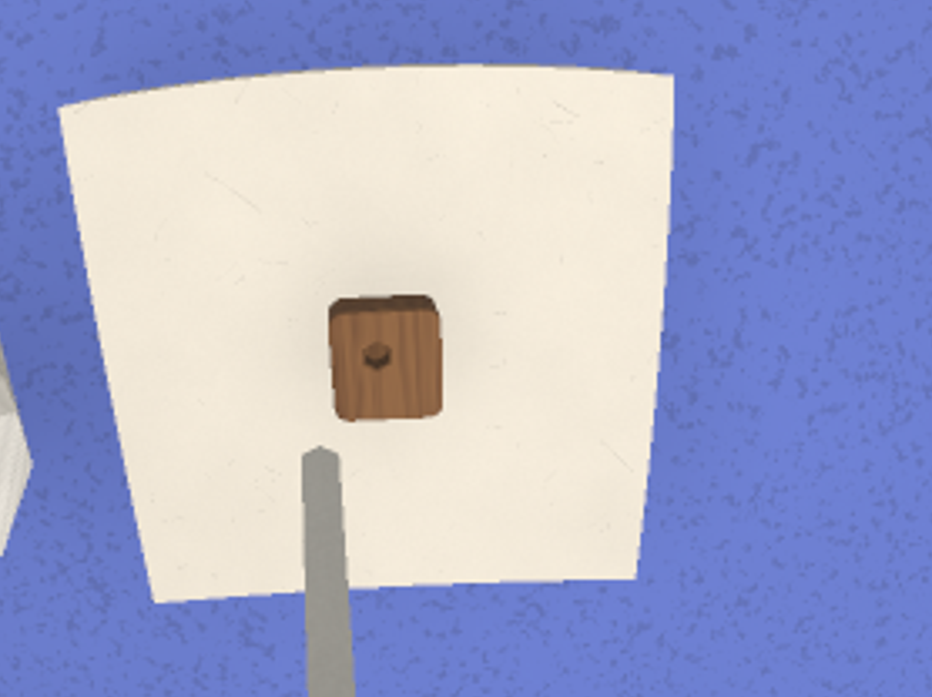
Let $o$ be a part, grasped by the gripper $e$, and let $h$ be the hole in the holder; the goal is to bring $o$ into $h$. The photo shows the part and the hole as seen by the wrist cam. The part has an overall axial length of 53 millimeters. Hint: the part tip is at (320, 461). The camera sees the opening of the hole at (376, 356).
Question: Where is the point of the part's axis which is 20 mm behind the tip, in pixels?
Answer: (326, 596)
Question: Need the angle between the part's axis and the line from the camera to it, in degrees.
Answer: 38.0
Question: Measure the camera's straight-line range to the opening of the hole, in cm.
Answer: 16.9 cm
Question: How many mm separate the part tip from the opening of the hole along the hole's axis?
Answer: 67.2 mm
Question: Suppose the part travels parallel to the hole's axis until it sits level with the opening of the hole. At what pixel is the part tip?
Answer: (326, 300)
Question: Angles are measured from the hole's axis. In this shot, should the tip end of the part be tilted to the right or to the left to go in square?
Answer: It should be tilted to the right.
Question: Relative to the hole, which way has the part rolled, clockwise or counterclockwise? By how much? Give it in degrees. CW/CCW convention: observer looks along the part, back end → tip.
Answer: Hard to tell from this view: somewhere between 28.0° clockwise and 4.0° counterclockwise. A closer look or another angle would help.
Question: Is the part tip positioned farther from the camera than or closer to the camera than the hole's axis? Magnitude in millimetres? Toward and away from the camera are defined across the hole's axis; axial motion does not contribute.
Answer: 10.4 mm closer
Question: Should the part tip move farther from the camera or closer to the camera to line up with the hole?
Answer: farther
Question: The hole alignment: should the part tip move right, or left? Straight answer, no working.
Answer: right
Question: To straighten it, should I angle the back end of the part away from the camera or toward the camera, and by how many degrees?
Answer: Toward the camera, 13.9 degrees
